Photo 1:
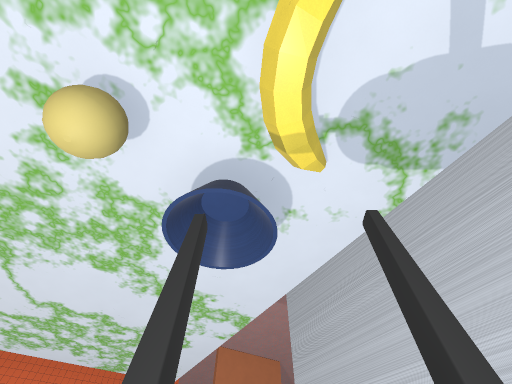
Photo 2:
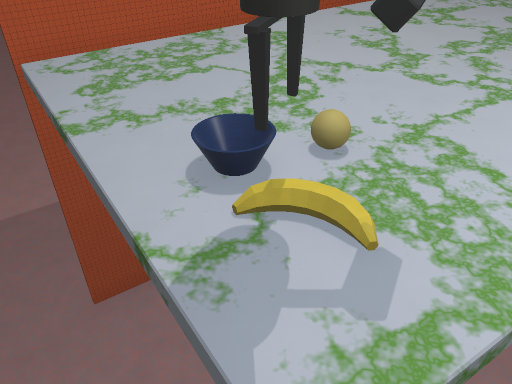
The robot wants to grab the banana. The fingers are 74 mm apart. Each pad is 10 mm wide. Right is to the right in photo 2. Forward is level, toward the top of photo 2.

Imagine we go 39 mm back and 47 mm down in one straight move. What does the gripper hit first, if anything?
Nothing
